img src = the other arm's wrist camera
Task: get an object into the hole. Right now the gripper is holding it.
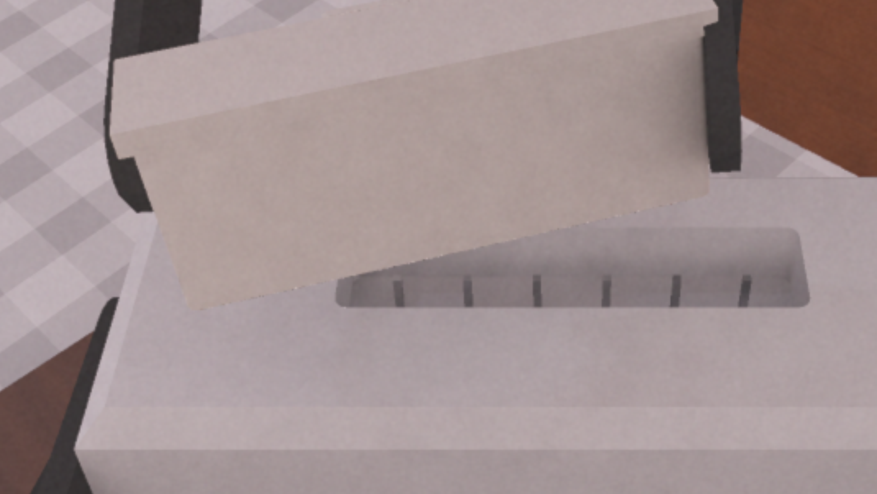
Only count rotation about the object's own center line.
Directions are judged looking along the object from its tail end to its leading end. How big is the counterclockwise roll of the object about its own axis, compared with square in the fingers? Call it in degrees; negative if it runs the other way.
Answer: +14
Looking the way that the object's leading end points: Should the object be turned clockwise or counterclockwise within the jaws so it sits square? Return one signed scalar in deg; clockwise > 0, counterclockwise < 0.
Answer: +14
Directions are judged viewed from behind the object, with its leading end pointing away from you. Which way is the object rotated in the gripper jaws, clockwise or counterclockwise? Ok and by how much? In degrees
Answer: 14° counterclockwise
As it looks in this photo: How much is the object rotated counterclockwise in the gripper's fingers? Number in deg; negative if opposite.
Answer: +14
